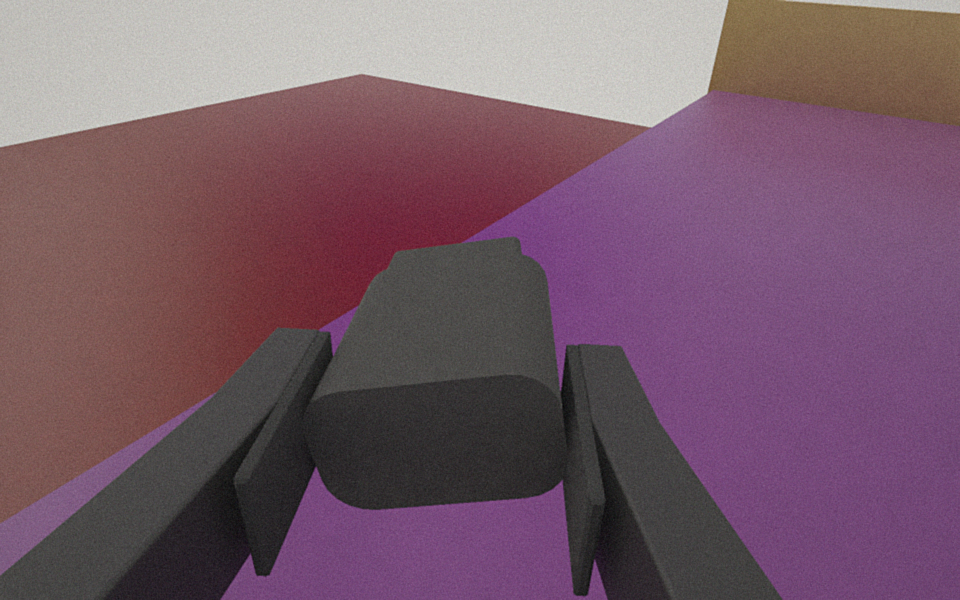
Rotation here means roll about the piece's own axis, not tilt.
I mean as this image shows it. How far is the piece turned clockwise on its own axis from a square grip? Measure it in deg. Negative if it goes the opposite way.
-11

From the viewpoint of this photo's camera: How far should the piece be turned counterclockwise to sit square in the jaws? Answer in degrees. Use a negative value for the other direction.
-11

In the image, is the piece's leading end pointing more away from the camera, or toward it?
Away
